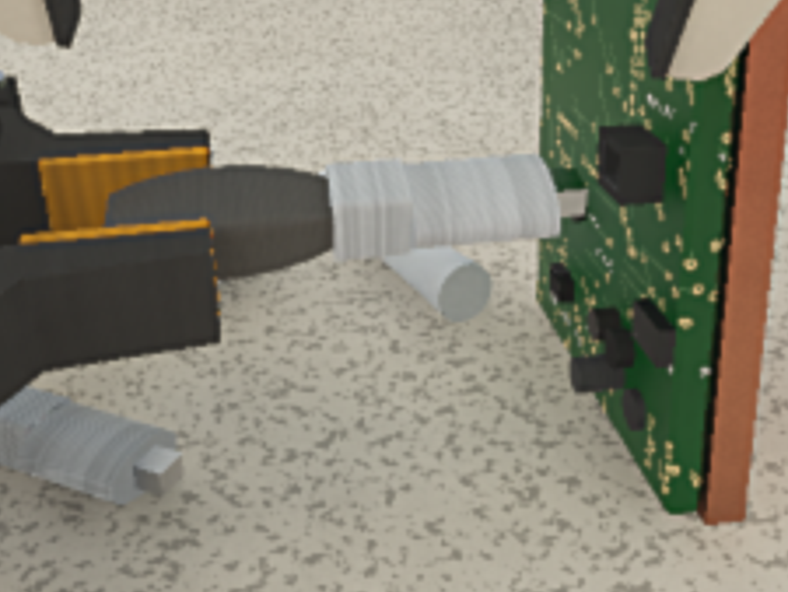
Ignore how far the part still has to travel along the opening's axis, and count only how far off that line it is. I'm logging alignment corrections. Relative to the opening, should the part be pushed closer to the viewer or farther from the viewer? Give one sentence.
It should be pushed farther from the viewer.
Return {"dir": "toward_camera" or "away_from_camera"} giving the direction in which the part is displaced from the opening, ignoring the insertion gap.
{"dir": "toward_camera"}
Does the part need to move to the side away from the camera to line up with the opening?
Yes
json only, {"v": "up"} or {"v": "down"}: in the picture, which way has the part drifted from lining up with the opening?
{"v": "down"}
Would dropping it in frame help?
No
